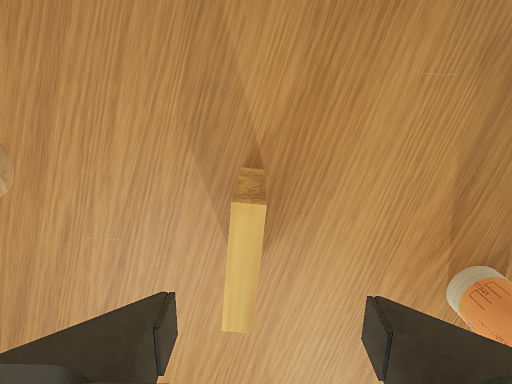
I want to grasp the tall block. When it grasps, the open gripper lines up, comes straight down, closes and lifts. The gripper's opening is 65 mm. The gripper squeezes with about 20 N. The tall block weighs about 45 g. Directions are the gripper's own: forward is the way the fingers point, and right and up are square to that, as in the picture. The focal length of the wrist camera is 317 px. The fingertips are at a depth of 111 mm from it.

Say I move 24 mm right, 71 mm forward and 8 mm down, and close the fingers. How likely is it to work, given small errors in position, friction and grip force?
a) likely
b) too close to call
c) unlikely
c

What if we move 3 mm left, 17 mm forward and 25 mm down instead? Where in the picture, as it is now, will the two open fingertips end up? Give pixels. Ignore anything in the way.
(182, 336) and (336, 340)

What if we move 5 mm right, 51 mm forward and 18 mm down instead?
(212, 278) and (337, 281)

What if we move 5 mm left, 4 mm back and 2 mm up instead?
(159, 314) and (353, 318)

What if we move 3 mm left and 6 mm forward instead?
(172, 302) and (350, 306)

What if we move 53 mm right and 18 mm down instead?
(324, 357) and (503, 361)

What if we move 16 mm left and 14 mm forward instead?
(144, 288) and (310, 292)

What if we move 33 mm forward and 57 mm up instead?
(189, 137) and (353, 140)
